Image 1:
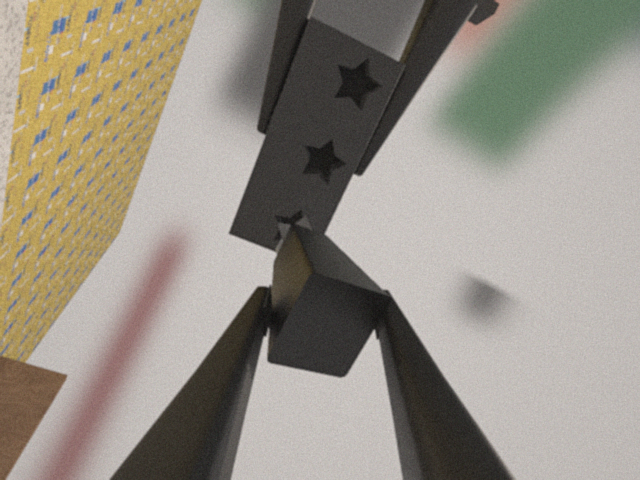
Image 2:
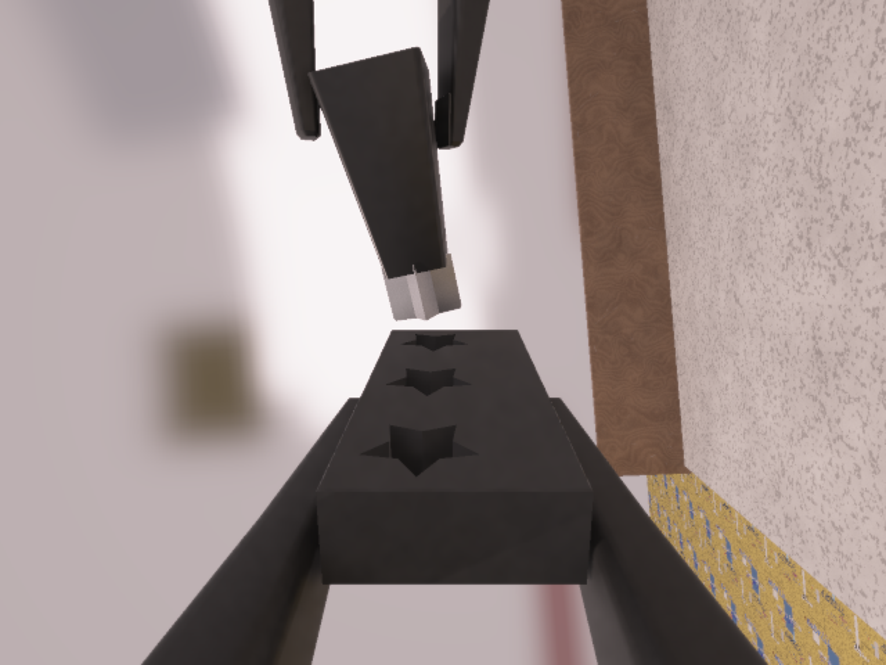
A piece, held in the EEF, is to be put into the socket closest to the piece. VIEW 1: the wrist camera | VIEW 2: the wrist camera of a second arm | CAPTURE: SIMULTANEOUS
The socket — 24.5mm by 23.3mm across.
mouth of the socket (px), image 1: [292, 229]
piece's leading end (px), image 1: [295, 236]
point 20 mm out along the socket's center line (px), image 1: [290, 243]
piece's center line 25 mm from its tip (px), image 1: [303, 258]
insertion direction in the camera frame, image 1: [-0.03, -0.38, 0.92]
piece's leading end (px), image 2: [429, 312]
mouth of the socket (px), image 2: [434, 341]
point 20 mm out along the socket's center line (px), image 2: [434, 285]
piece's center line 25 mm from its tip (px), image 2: [412, 241]
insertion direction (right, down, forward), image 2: [0.00, 0.97, 0.25]
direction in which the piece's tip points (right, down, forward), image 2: [0.21, 0.94, 0.27]
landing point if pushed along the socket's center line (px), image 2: [429, 342]
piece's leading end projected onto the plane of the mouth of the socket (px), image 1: [296, 228]
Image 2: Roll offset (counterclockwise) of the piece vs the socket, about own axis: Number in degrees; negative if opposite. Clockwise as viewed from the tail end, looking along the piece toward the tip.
-2
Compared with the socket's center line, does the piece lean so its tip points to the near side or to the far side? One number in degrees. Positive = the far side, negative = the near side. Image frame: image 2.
1
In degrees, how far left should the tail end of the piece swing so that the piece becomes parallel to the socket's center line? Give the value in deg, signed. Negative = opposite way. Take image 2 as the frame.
-12
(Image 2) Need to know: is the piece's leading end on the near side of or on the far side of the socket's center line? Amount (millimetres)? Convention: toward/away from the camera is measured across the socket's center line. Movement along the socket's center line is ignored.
1.0 mm to the near side
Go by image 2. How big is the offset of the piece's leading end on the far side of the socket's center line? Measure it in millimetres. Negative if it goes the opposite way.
-1.0
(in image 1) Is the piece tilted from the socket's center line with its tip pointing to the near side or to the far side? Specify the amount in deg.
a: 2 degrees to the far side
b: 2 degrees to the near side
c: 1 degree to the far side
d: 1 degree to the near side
b
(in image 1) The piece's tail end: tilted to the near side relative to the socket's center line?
no
